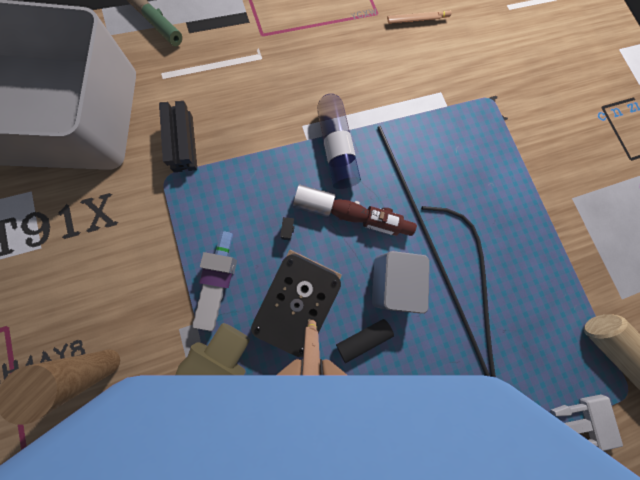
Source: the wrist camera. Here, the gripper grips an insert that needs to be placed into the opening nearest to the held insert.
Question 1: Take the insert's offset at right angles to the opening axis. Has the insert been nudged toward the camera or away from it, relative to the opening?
Away from it
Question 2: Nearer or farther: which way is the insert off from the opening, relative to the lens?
Farther
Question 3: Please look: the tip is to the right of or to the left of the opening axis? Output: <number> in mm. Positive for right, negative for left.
-1
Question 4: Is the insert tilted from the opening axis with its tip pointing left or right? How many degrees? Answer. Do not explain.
0°
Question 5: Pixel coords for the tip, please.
(311, 324)
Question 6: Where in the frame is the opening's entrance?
(313, 313)
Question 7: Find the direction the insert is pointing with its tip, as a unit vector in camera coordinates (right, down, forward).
[0.00, -0.02, 1.00]
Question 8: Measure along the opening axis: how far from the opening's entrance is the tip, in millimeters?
Can't tell exactly from this far: about 2 to 22 mm. A closer look would help.
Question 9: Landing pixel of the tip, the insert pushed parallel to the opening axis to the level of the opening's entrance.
(311, 317)
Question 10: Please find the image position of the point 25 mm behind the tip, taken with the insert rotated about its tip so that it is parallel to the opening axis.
(311, 338)
